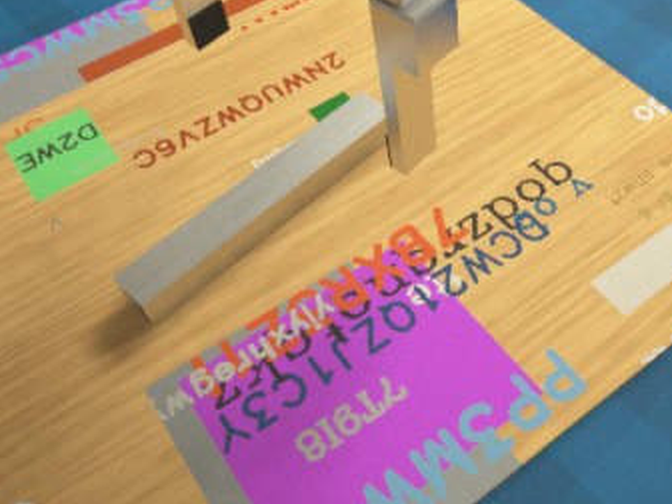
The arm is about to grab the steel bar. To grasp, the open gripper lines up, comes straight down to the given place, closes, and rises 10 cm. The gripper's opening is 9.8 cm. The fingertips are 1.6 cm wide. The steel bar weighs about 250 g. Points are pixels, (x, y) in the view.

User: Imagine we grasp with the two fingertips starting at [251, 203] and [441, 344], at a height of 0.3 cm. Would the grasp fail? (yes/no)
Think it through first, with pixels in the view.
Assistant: Way in: a finger hits the steel bar at [227, 196].
Answer: yes
